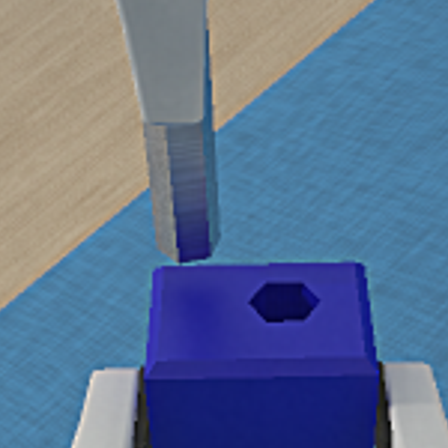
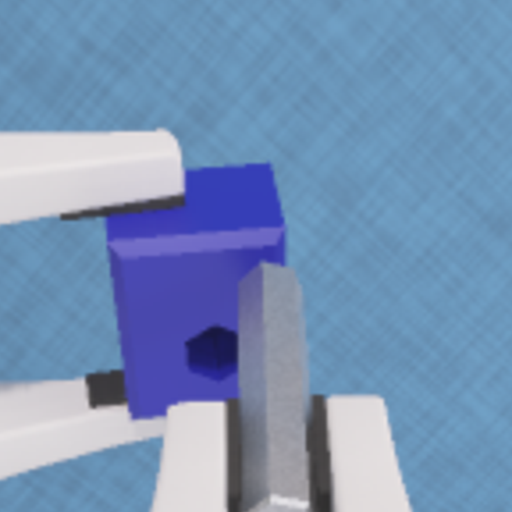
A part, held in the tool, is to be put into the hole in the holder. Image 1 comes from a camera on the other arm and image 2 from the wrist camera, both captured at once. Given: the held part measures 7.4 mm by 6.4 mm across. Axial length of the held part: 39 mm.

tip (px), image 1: (189, 245)
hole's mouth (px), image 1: (284, 301)
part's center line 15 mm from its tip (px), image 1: (179, 135)
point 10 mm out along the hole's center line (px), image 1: (284, 227)
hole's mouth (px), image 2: (217, 353)
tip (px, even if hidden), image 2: (270, 287)
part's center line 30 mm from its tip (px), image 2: (277, 462)
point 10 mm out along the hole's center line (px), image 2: (224, 405)
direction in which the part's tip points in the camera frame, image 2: [-0.04, -0.68, 0.73]
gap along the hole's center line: 3.4 mm
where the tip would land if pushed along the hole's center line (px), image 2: (267, 270)
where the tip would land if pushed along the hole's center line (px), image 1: (190, 270)

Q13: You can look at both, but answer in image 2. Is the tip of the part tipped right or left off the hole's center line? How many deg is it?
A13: right, 5°

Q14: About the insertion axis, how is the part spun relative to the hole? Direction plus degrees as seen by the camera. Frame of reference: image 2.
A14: CCW 13°

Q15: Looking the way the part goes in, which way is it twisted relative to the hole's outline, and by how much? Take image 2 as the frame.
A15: Counterclockwise, 13°

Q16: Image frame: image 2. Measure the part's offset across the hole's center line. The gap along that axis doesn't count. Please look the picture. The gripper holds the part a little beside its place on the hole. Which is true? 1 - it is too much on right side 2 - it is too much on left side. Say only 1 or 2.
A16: 1

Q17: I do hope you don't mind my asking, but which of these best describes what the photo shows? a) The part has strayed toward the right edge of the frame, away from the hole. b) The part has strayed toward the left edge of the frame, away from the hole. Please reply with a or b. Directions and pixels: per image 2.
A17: a

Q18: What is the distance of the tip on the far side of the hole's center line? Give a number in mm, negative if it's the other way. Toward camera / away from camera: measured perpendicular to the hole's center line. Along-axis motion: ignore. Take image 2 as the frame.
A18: -10.0

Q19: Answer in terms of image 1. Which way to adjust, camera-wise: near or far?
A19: Near.

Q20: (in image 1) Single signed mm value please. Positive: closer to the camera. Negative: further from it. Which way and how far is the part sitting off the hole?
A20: -6.5
